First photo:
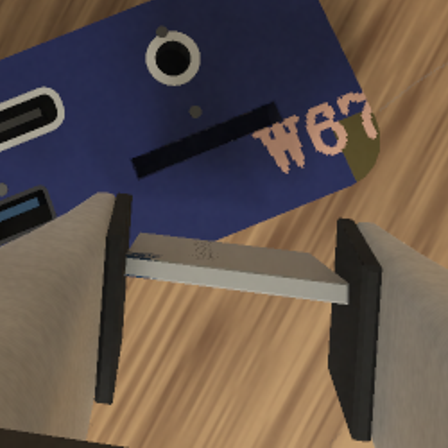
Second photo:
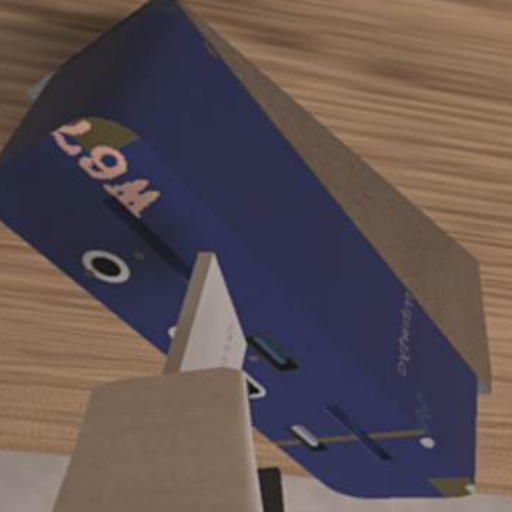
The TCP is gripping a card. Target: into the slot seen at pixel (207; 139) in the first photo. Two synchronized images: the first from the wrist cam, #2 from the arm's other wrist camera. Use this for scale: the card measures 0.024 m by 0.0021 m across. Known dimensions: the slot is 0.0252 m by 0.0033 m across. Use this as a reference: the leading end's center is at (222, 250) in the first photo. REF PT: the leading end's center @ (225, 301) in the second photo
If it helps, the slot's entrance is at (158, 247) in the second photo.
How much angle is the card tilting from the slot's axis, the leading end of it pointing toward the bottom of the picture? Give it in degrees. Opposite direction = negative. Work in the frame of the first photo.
-1
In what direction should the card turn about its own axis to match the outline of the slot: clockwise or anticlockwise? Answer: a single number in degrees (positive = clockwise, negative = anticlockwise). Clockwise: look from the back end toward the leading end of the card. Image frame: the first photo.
-27
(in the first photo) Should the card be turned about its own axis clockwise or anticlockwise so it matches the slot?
Anticlockwise
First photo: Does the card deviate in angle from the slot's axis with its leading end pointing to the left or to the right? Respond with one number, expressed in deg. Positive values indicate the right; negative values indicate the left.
3
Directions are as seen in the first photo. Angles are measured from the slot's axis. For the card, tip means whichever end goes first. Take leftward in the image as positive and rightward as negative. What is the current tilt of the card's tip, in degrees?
-3°
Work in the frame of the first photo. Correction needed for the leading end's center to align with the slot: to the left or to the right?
Left
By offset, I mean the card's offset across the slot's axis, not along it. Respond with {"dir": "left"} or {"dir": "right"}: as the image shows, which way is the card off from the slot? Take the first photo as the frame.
{"dir": "right"}
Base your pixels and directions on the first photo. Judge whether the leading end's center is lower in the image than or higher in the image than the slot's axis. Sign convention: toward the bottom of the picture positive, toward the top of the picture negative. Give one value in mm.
15.8
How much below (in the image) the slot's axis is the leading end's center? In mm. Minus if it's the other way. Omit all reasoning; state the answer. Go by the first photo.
15.8
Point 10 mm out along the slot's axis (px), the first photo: (211, 137)
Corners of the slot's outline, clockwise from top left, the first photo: (131, 158), (274, 101), (282, 120), (138, 178)
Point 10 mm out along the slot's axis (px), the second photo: (139, 292)
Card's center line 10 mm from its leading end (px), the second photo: (210, 359)
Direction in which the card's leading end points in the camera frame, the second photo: [0.24, -0.80, 0.55]
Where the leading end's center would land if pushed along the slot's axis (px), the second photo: (243, 241)
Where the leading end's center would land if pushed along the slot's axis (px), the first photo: (216, 243)
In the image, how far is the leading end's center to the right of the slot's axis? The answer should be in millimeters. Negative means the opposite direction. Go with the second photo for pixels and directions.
13.0
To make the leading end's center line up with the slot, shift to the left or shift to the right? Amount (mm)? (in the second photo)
13.0 mm left
